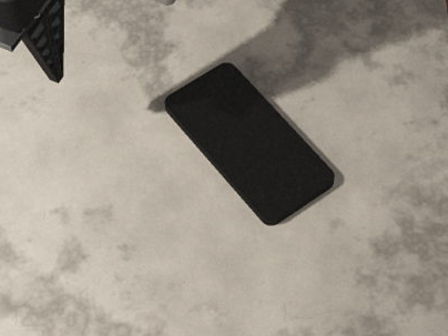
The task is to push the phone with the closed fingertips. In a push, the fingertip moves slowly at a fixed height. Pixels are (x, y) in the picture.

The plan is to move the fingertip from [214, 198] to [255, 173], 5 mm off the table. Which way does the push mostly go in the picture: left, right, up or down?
right

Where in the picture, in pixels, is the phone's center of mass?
[247, 140]

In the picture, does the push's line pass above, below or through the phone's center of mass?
Below it

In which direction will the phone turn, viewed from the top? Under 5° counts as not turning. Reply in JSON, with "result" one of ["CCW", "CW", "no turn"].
{"result": "CCW"}
